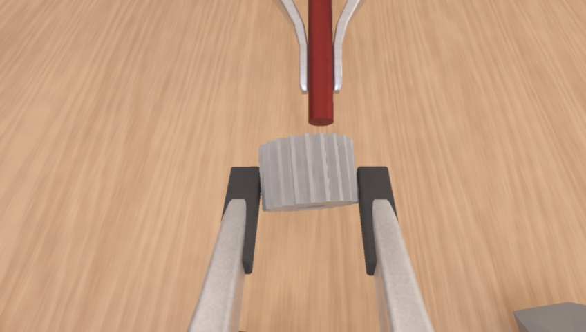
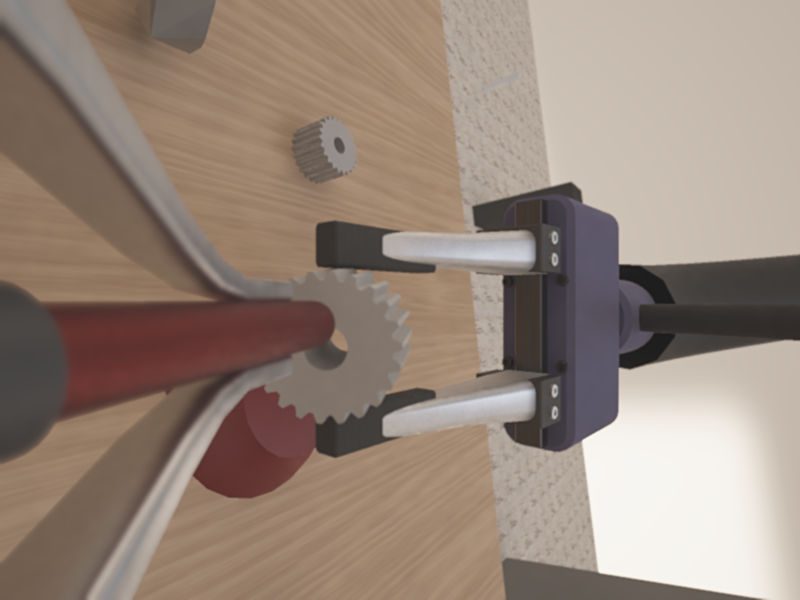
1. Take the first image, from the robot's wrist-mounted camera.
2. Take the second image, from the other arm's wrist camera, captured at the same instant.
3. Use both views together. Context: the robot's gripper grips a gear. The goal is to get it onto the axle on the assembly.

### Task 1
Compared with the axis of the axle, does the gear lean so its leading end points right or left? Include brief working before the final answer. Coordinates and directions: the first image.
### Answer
Leading end at [305, 145]
20 mm back along its center line: [310, 200]
If it were straight, that would be at [305, 200]
The difference has a component of 5.2 px right
At about 2.84 px/mm, that's 5.2 / 2.84 = 1.8 mm
Its tail end leans asin(1.8 / 20) = 5° that way, so its leading end points left
=> Left
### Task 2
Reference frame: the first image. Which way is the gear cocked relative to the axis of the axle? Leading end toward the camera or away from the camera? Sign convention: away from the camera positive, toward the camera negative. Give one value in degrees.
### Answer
-2
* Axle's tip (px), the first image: [320, 122]
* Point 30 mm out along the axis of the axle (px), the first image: [321, 203]
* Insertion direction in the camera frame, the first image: [0.01, -0.98, 0.21]
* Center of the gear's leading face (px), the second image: [325, 348]
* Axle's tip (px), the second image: [312, 324]
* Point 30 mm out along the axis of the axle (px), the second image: [351, 318]
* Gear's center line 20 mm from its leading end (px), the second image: [345, 333]
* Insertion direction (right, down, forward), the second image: [-0.16, 0.00, -0.99]
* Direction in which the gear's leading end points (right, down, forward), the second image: [-0.12, 0.09, -0.99]
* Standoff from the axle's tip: 8.9 mm
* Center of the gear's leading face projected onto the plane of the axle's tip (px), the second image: [311, 352]
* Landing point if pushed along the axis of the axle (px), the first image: [305, 122]
